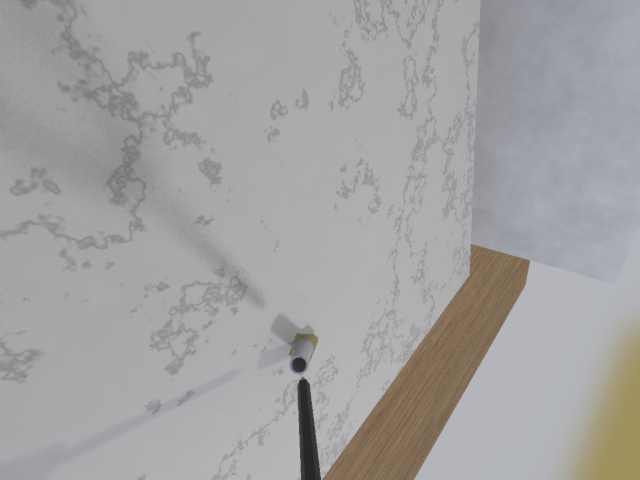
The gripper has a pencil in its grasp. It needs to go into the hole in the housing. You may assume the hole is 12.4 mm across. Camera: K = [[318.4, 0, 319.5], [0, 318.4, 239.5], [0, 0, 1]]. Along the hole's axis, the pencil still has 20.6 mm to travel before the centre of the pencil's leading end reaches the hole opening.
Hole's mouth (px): (298, 364)
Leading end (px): (302, 376)
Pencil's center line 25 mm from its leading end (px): (304, 394)
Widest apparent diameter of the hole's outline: 15 px
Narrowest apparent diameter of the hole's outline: 15 px
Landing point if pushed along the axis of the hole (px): (304, 366)
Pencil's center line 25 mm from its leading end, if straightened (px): (299, 392)

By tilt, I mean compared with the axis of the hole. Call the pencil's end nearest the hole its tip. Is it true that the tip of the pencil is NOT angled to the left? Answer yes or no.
no

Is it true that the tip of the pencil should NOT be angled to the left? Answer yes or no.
yes

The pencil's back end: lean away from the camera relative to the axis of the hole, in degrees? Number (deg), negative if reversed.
2

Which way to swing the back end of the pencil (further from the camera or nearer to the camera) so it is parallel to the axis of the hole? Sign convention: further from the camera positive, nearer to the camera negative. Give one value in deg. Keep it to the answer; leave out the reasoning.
-2

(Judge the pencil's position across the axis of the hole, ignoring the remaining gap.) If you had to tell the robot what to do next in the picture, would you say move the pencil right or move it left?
I'd say move it left.

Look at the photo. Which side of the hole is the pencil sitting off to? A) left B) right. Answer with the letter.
B
